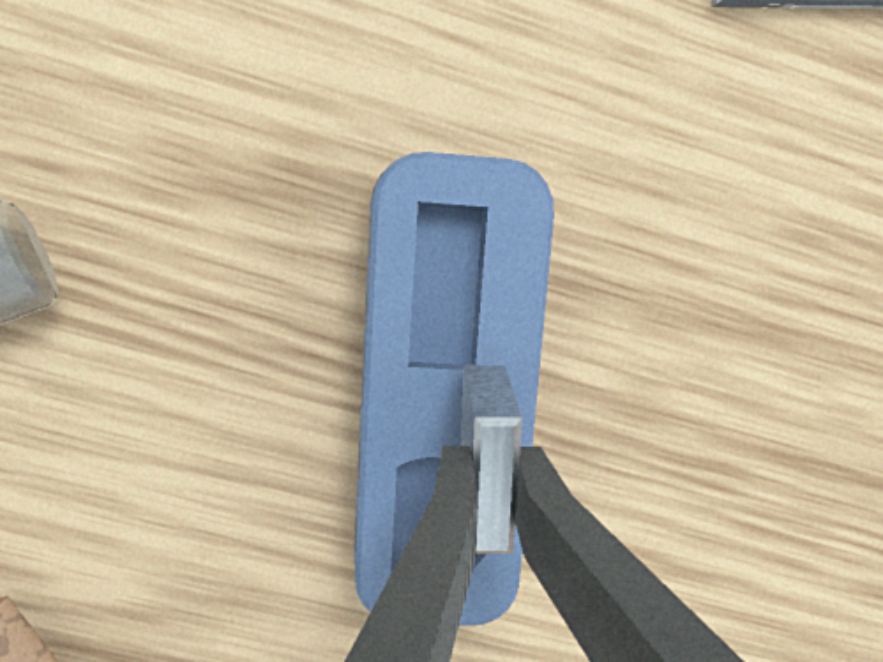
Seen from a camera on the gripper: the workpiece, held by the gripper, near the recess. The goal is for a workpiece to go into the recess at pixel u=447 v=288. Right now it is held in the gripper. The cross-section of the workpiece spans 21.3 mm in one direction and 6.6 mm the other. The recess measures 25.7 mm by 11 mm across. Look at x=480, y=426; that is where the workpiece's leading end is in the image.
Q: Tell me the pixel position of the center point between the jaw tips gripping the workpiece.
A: x=490, y=476
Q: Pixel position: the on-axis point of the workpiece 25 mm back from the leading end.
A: x=494, y=486
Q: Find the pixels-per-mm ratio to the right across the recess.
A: 6.2
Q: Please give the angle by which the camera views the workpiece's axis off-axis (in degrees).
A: 20.8°
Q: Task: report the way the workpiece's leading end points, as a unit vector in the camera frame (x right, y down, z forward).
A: [-0.06, -0.45, 0.89]
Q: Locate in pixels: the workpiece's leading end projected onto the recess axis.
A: x=448, y=289
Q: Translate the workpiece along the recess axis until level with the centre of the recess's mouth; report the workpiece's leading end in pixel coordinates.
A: x=479, y=423
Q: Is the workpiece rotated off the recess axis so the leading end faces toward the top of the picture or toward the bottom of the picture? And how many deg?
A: up, 9.3°
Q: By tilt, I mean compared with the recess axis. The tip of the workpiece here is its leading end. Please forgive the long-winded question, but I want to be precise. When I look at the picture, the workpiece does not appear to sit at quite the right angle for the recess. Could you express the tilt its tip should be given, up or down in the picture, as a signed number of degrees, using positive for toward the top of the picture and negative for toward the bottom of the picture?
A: -9.3°
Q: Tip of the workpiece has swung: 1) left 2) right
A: 2
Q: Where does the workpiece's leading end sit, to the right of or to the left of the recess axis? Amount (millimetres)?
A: right, 5 mm
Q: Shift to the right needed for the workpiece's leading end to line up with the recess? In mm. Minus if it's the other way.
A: -5
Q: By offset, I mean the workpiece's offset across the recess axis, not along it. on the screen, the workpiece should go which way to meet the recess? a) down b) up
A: b
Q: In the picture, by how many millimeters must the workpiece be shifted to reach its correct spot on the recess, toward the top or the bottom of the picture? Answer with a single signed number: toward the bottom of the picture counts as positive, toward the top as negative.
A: -22 mm
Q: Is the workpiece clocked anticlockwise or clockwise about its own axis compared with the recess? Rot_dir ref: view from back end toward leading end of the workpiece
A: anticlockwise
